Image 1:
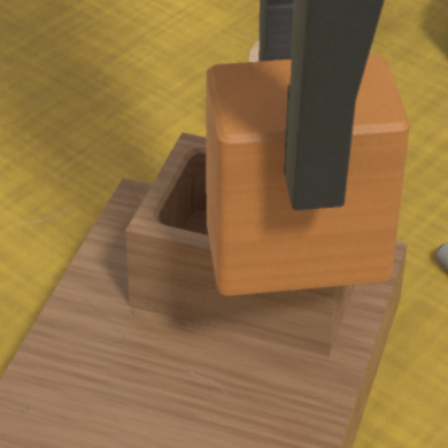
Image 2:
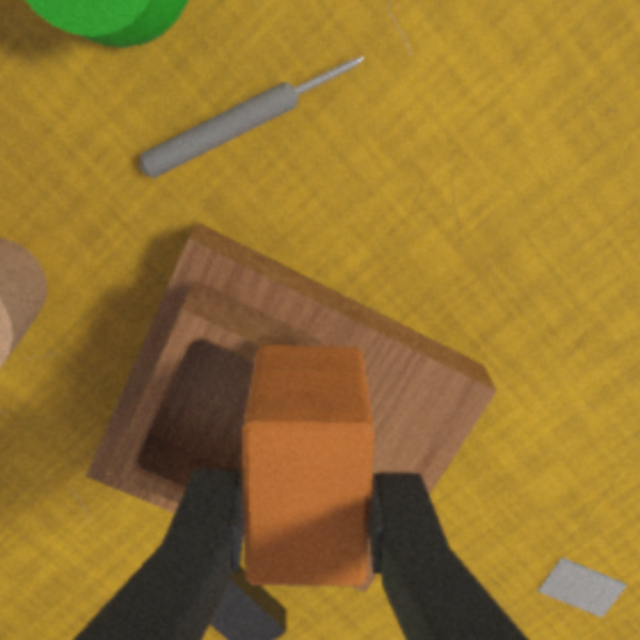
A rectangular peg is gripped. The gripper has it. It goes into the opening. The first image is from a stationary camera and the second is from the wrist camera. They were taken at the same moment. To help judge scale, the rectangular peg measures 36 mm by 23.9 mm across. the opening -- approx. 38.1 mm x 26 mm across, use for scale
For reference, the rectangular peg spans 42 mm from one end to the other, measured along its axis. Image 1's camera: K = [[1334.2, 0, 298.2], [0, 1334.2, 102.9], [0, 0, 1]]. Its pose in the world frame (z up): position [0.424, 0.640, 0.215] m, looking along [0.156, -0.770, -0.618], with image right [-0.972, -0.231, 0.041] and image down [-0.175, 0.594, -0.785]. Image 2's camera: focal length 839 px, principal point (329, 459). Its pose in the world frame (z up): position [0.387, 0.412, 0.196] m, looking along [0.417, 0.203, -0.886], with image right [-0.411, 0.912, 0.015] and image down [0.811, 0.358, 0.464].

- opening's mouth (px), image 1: (254, 200)
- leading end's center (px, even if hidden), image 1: (297, 251)
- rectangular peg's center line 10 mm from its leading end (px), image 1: (299, 216)
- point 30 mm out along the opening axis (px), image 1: (257, 95)
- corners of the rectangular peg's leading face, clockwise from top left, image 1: (211, 222), (365, 209), (386, 281), (223, 295)
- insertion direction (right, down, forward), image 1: [-0.04, 0.78, 0.62]
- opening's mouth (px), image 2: (211, 426)
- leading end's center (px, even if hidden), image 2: (308, 417)
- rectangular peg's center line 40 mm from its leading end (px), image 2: (307, 506)
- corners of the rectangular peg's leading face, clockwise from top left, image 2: (261, 348), (358, 350), (352, 481), (262, 480)
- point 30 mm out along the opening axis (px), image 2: (196, 488)
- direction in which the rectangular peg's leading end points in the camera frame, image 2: [-0.02, -0.46, 0.89]
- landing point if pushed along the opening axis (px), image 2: (308, 406)
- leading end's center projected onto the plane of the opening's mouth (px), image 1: (296, 272)

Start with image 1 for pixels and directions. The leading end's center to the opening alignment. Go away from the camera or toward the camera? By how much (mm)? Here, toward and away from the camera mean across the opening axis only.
away, 22 mm

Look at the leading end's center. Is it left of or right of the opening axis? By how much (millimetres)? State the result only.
right, 10 mm

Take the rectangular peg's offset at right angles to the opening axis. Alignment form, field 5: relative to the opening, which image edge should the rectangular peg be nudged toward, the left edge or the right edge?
Left edge

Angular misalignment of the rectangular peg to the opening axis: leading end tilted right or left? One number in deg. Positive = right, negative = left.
0

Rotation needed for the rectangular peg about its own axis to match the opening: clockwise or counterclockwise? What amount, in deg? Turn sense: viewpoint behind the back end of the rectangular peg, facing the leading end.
clockwise, 26 degrees

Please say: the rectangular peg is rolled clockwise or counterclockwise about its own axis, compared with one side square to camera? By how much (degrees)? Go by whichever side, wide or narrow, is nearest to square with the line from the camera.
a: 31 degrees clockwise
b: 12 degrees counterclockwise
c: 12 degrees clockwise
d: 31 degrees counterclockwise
b

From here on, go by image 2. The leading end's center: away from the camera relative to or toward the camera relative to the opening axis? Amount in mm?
toward, 9 mm

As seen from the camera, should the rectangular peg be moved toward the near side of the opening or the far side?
far

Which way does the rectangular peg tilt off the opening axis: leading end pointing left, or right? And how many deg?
0 degrees

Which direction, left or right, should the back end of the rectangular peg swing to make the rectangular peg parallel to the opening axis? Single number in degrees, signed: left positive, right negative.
0

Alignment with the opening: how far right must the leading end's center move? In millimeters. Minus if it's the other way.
-22

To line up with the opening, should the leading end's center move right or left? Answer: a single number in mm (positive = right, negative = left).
-22
